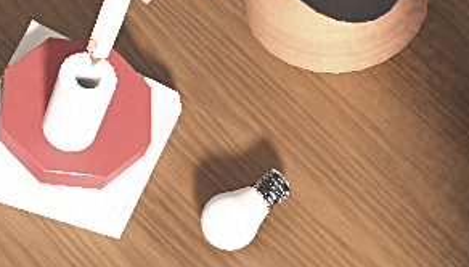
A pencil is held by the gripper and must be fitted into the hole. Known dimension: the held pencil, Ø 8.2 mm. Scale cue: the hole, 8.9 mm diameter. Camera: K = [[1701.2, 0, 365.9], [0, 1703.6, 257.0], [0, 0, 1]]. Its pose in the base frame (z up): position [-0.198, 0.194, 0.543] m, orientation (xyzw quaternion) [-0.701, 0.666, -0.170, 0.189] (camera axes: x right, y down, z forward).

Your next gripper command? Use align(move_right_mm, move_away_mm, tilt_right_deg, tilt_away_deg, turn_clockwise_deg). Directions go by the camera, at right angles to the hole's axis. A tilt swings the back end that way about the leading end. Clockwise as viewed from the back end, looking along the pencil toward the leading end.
align(0.0, -0.2, 0, 0, 0)
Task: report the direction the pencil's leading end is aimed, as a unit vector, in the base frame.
[0.10, 0.33, -0.94]
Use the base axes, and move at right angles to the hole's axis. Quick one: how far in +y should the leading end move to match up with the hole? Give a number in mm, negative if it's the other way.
0.0
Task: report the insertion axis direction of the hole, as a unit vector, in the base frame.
[0.10, 0.33, -0.94]
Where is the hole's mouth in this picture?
(88, 77)
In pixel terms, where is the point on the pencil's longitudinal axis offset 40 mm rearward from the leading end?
(114, 7)
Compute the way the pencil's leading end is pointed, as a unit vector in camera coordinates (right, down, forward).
[-0.32, 0.36, 0.88]
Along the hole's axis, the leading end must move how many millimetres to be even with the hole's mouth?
8.7 mm
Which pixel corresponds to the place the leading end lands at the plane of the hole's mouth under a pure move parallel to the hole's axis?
(88, 77)
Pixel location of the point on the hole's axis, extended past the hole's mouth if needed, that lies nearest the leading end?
(92, 66)
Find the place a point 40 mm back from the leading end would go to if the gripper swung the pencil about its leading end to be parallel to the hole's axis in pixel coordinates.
(114, 7)
